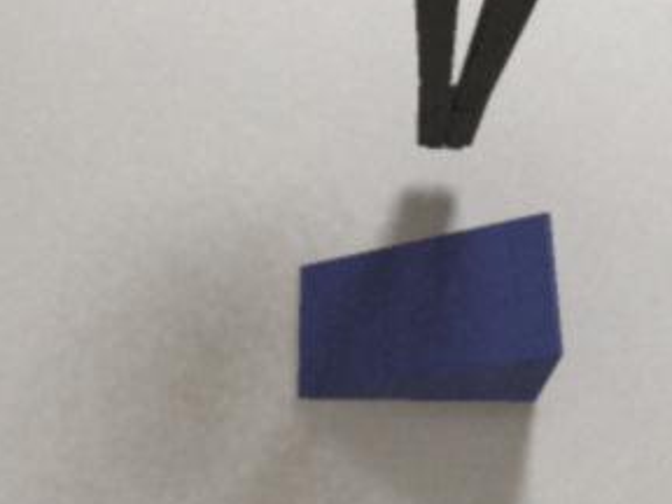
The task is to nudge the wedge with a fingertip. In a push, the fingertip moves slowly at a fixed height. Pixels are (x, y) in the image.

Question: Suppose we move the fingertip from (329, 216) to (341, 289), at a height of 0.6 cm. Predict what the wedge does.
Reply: It slides, and turns counterclockwise by about 15° (seen from above).
